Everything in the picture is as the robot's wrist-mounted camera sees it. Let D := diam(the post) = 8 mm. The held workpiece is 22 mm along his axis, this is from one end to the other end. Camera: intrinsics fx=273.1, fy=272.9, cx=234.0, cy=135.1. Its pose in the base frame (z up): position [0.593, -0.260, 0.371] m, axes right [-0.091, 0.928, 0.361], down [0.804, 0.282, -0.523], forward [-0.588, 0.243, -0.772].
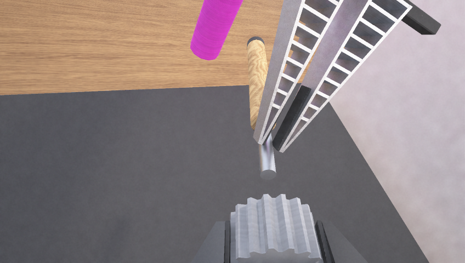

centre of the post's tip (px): (268, 174)
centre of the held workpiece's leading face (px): (270, 217)
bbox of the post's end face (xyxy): [260, 169, 276, 179]
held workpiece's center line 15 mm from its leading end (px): (273, 250)
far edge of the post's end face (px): (268, 179)
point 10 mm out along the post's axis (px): (269, 191)
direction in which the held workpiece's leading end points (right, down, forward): [0.00, -0.67, 0.74]

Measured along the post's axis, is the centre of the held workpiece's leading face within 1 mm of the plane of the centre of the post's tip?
no
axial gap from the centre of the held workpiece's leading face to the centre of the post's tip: 2.2 cm
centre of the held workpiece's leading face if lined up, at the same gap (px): (271, 214)
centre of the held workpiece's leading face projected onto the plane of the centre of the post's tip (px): (266, 178)

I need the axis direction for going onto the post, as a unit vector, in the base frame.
[-0.98, 0.00, -0.21]

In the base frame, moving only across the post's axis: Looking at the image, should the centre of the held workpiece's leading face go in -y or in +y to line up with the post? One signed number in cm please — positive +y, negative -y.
-0.1

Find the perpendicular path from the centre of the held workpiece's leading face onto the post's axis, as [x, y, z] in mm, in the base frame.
[-0.6, -0.7, 2.8]

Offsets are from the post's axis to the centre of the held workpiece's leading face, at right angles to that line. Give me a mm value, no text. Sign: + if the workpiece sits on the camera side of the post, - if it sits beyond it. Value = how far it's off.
-3

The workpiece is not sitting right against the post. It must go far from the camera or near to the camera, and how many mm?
Near to the camera, by 3 mm.

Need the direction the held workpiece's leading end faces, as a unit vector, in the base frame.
[-0.98, -0.01, -0.22]
